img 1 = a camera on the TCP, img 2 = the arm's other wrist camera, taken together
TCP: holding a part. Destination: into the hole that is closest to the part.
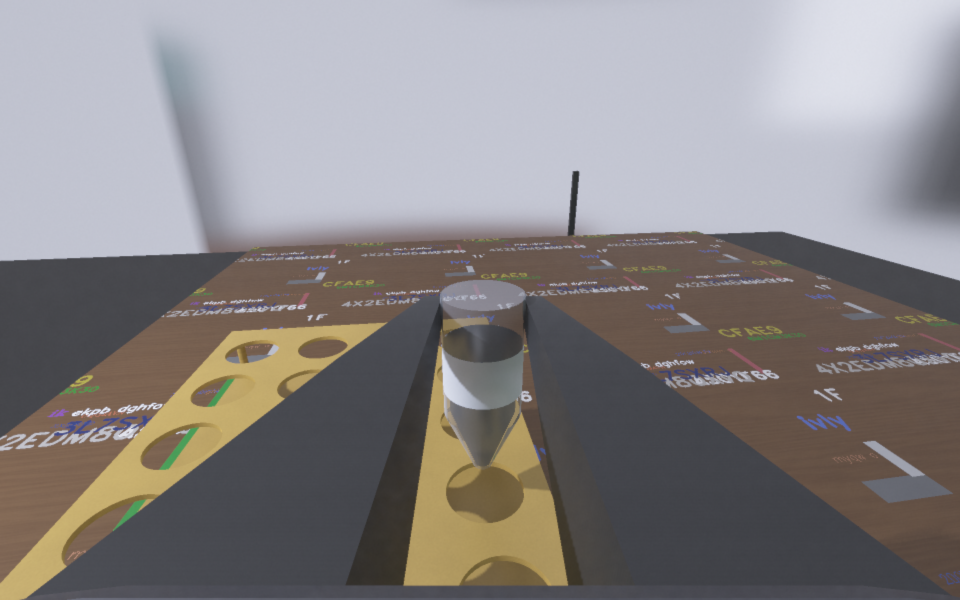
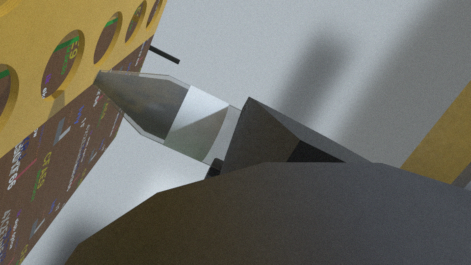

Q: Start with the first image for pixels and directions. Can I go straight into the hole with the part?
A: Yes. It's lined up and straight, so push it straight in.
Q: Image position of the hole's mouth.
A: [485, 489]
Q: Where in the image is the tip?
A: [482, 462]
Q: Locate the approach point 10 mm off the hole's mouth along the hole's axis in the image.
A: [485, 468]
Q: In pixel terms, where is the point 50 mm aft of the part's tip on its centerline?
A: [482, 340]
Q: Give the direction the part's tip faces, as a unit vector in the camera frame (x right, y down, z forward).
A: [0.00, 0.93, 0.37]
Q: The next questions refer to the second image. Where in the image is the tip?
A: [97, 77]
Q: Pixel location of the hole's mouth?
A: [64, 66]
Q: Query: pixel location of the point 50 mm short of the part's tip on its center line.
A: [215, 133]
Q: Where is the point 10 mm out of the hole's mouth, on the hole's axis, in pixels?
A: [90, 78]
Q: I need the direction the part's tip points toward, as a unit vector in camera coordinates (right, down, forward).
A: [-0.89, -0.42, -0.18]
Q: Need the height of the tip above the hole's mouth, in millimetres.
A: 11.8 mm
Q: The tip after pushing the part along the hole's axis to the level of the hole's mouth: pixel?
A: [66, 63]
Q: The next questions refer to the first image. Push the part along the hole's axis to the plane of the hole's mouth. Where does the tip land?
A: [482, 487]
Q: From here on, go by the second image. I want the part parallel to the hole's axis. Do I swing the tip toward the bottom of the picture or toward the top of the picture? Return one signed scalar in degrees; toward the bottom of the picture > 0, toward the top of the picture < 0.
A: 0
